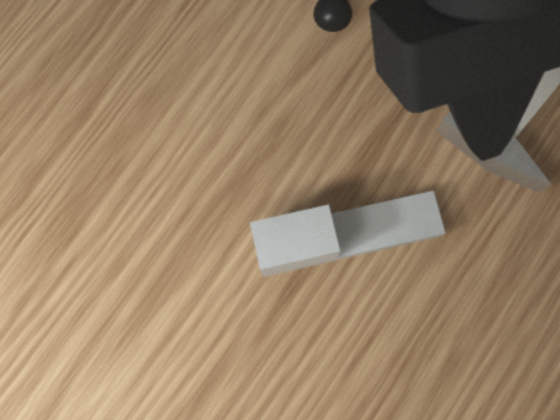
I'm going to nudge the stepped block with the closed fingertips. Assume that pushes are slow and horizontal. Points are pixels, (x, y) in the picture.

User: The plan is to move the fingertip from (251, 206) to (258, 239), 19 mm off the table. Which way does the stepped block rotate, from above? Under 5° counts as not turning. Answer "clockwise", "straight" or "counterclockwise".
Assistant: counterclockwise
